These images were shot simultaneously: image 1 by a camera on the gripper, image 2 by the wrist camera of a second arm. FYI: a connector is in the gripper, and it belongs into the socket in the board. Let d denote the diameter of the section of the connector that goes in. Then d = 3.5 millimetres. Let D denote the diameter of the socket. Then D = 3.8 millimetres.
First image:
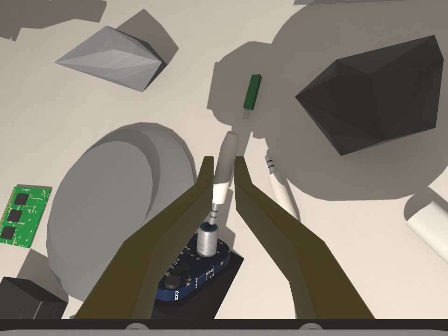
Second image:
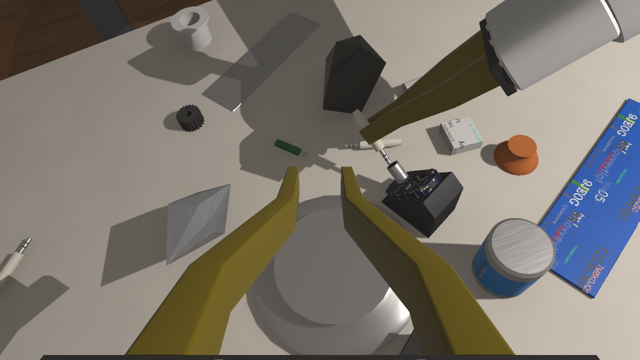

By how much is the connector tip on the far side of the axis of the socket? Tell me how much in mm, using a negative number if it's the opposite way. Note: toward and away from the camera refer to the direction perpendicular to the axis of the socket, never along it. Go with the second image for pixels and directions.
+2

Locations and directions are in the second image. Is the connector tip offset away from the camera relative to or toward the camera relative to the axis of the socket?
away

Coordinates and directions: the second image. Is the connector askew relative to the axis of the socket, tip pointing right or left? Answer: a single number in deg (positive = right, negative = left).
-2.9

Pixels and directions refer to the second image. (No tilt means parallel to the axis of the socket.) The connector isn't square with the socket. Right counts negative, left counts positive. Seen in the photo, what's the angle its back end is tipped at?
-2.9°

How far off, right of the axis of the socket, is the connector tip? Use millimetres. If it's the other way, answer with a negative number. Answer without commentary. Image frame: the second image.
-1

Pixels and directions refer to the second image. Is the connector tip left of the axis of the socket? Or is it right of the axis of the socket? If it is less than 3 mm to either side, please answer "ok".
ok

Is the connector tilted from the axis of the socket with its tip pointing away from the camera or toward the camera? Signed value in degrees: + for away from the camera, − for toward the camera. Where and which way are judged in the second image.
-5.9

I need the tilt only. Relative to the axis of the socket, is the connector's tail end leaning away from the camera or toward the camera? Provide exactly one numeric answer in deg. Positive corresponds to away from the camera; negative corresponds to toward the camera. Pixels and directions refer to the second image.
+5.9
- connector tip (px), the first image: (211, 223)
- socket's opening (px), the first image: (208, 226)
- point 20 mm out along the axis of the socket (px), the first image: (212, 191)
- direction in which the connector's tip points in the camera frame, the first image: [-0.21, 0.89, 0.39]
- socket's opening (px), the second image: (392, 164)
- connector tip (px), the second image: (390, 163)
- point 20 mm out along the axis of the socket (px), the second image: (377, 144)
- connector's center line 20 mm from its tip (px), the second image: (376, 142)
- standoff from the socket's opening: 1 mm
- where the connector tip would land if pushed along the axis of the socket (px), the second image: (391, 165)
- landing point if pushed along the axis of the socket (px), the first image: (211, 225)

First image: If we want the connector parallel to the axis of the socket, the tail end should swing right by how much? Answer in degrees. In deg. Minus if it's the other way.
-6.5

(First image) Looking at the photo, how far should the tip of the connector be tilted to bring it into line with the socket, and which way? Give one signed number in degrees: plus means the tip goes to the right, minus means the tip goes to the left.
6.5°
